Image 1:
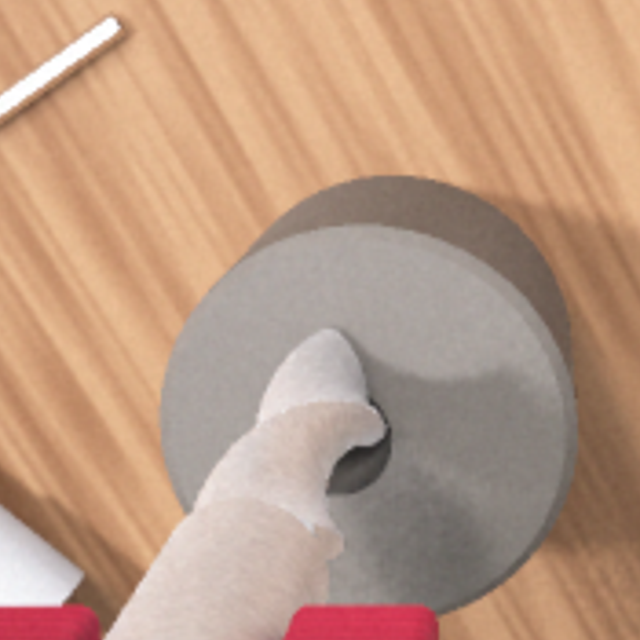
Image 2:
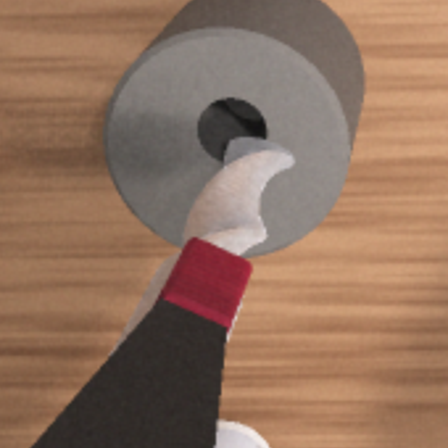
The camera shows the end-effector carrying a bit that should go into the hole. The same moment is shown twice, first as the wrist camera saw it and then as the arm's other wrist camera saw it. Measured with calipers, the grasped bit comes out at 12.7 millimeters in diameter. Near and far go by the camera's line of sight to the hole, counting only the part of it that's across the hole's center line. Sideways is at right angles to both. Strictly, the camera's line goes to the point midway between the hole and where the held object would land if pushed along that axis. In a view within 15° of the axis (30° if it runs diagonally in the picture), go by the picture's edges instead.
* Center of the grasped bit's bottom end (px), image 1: (339, 384)
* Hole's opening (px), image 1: (332, 440)
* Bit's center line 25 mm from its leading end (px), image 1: (303, 458)
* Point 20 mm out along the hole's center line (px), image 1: (307, 500)
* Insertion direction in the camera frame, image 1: [-0.01, -0.34, 0.94]
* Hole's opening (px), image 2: (232, 131)
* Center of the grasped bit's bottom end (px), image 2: (261, 153)
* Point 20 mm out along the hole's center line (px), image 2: (210, 173)
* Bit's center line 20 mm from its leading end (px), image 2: (241, 196)
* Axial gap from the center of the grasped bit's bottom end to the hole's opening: 1.1 mm
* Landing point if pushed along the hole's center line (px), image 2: (262, 151)
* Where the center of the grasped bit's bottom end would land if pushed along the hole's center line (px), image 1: (340, 382)
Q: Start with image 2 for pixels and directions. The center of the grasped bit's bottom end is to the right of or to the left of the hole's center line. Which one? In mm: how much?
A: 6.5 mm right
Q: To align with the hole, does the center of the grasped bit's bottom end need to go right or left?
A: Left
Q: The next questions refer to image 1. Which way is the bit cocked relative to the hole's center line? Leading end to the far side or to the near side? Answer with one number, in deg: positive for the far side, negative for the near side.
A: -1
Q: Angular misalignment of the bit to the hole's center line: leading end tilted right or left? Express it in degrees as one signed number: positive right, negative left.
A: 0
